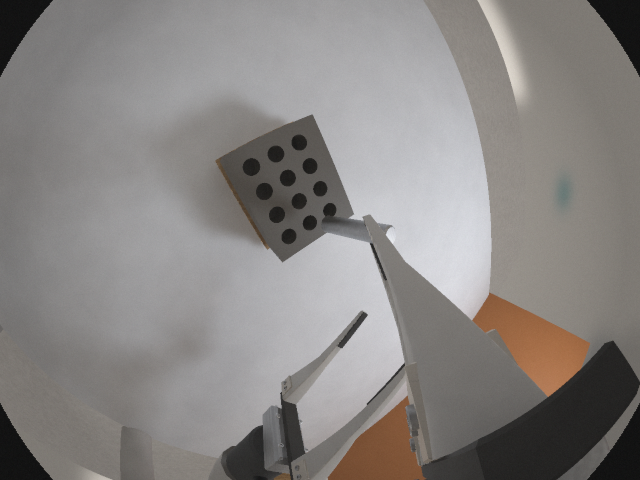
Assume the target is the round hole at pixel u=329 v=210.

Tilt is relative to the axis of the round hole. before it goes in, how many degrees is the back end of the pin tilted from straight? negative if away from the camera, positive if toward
-8°
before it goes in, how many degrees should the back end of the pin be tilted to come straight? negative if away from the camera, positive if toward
+8°
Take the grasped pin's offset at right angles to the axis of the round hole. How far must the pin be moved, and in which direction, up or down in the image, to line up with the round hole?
10.8 mm up
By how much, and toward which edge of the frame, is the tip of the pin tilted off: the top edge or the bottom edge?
8° toward the bottom edge
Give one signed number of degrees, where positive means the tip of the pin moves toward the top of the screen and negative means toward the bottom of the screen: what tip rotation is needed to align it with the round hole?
8
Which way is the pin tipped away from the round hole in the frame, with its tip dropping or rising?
dropping
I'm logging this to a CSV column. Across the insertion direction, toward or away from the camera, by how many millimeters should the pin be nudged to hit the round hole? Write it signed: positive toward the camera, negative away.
-11.2
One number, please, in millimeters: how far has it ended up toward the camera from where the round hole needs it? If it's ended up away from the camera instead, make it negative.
+11.2 mm
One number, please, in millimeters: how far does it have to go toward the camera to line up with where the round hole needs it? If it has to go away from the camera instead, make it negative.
-11.2 mm
